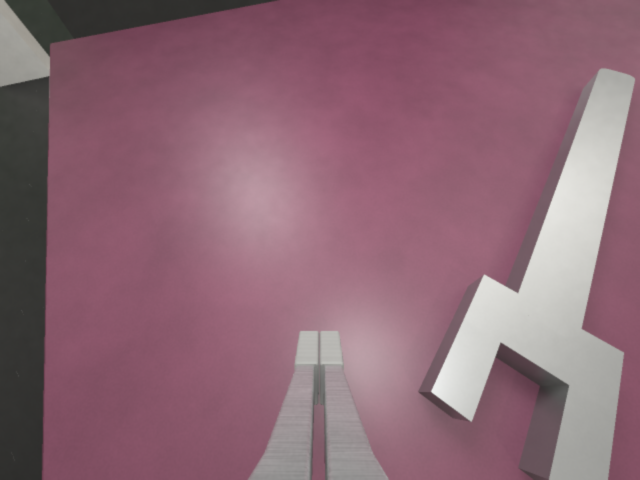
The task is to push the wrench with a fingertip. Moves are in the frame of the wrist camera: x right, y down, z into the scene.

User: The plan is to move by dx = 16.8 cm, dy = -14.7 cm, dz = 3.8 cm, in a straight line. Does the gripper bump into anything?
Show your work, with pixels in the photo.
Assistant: Path of the gripper's tip: (319, 348) to (633, 43)
Height above the table: 0.7 cm to 5.0 cm
Nothing is in the way.
Answer: No.

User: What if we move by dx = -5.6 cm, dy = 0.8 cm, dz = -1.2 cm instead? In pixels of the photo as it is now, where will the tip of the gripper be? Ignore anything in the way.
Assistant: (153, 386)

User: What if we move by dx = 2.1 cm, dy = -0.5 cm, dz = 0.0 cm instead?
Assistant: (374, 334)
